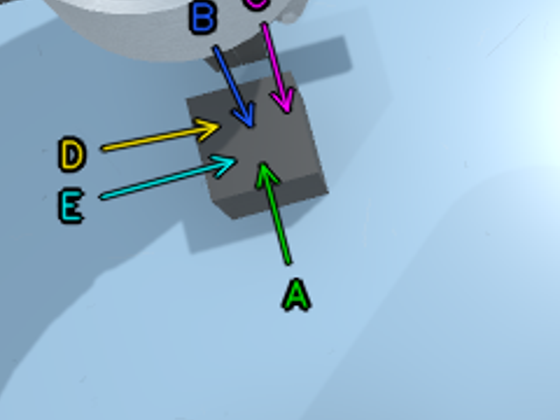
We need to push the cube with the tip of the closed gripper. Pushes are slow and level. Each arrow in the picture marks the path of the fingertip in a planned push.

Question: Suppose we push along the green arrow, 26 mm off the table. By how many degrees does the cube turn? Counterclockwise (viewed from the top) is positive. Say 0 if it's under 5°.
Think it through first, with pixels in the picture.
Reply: The push goes from (288, 262) to (263, 166).
In the picture, it goes mostly up.
The center of mass is at (260, 148). Projected to the push's height, it's at (254, 140).
The push's line passes through the center of mass.
Pushing up, through the center of mass, slides it with almost no turn.
Answer: 0
